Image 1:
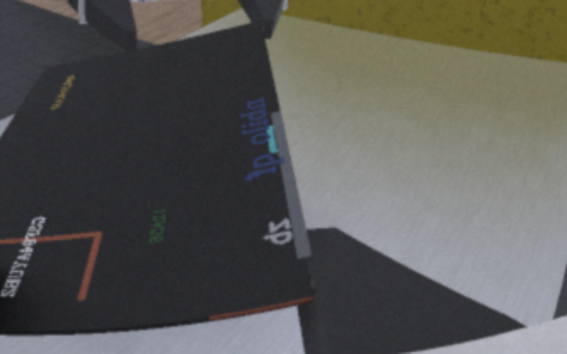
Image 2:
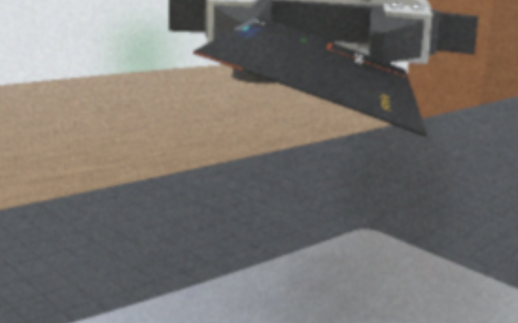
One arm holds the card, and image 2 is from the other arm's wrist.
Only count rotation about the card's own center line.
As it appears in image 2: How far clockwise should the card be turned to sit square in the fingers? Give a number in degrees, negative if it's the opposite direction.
-15

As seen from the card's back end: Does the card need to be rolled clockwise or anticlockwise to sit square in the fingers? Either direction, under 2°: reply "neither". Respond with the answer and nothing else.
clockwise

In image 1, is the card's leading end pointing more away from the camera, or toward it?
away
